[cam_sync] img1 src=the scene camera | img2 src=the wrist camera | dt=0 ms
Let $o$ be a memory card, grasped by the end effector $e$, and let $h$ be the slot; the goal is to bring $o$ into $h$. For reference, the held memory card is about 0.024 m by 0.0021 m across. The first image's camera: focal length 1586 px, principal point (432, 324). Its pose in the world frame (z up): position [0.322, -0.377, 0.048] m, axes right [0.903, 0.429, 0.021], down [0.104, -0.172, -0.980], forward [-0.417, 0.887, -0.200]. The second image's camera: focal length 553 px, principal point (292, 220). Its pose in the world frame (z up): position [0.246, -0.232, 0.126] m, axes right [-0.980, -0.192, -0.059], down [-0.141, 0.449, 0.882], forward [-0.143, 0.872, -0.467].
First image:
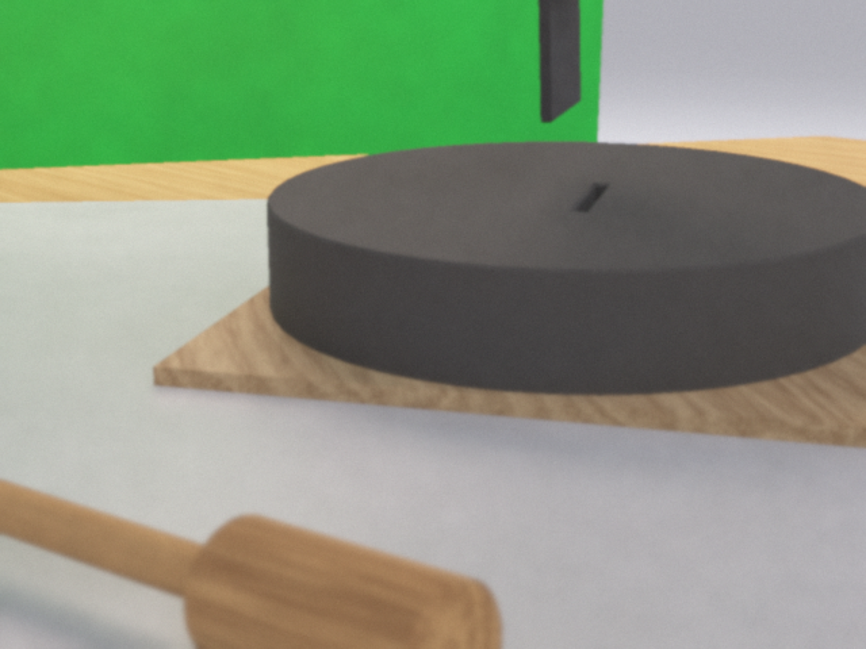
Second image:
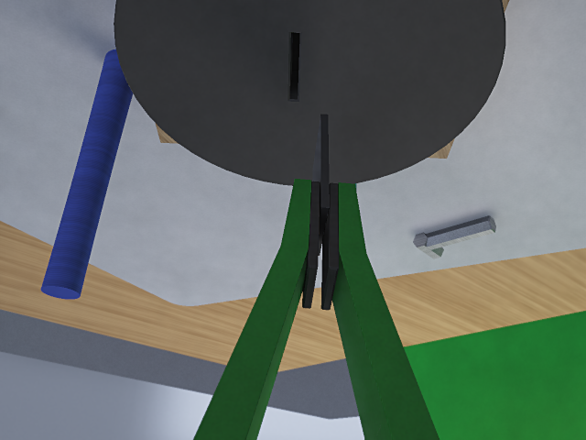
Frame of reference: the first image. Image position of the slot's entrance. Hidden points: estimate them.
(590, 196)
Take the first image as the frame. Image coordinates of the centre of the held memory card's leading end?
(561, 111)
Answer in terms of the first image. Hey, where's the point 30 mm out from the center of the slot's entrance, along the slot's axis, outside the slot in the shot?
(595, 23)
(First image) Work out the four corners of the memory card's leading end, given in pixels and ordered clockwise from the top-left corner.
(540, 122), (570, 101), (581, 101), (551, 123)
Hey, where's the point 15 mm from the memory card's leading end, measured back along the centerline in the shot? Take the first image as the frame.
(560, 29)
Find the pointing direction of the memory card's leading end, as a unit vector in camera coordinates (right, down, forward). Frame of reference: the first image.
[0.04, 0.96, 0.29]
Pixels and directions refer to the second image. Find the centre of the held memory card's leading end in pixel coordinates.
(320, 142)
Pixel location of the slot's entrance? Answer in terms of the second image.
(294, 69)
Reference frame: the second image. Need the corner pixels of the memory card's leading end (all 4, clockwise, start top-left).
(320, 113), (328, 113), (319, 168), (312, 167)
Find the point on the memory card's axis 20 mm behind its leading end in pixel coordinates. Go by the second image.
(320, 196)
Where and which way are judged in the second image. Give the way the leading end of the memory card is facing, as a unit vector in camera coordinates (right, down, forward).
[0.02, -0.83, 0.56]
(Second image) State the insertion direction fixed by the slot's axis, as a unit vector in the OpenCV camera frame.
[0.06, -0.84, 0.54]
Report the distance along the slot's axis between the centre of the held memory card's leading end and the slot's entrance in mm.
12.1 mm
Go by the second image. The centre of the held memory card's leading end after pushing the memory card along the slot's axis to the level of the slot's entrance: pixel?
(321, 112)
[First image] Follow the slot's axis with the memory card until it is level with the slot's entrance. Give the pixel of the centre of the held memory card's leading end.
(560, 176)
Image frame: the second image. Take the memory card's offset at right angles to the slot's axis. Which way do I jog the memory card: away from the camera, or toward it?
toward
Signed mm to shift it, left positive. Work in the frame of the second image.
8.7 mm
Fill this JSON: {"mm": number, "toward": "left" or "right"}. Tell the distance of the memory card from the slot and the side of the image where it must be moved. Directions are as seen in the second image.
{"mm": 8.7, "toward": "left"}
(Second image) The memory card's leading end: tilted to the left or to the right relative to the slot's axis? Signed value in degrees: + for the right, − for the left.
-2
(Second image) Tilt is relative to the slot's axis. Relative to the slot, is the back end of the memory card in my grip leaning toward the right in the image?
Yes
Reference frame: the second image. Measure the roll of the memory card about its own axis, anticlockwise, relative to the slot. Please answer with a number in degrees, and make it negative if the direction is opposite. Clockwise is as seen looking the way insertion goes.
-2
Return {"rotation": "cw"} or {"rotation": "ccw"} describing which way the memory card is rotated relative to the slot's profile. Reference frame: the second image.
{"rotation": "cw"}
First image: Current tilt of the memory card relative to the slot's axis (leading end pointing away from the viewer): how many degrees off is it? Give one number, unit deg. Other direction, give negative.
1
